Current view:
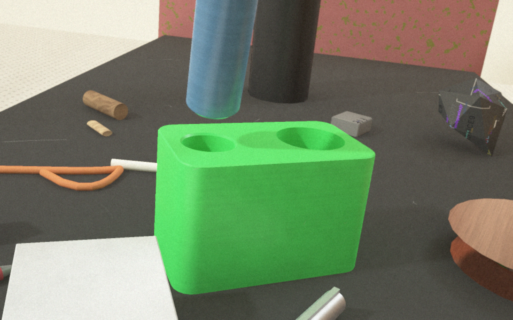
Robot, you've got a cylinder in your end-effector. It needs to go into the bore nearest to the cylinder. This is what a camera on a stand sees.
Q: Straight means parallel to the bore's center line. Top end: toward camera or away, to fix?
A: away

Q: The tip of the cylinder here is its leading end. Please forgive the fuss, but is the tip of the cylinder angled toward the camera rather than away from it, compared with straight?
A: No

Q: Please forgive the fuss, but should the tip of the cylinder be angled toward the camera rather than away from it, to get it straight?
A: Yes

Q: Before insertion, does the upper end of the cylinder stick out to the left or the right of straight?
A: right
